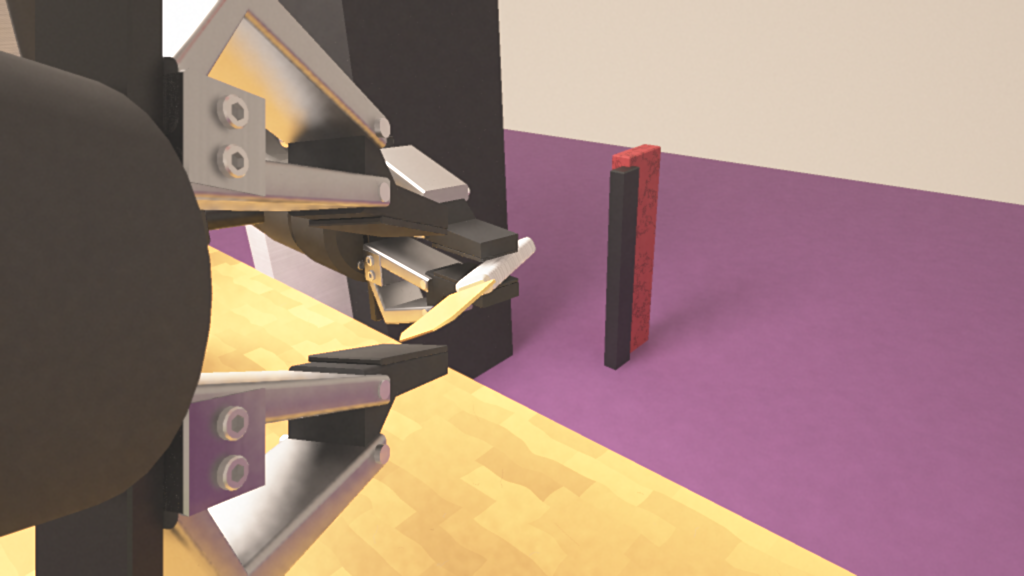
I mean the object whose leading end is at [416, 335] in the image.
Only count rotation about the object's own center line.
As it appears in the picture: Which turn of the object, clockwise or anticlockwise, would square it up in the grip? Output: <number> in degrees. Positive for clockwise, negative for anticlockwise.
24
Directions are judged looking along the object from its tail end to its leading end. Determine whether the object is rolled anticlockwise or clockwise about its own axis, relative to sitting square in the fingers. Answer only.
Clockwise
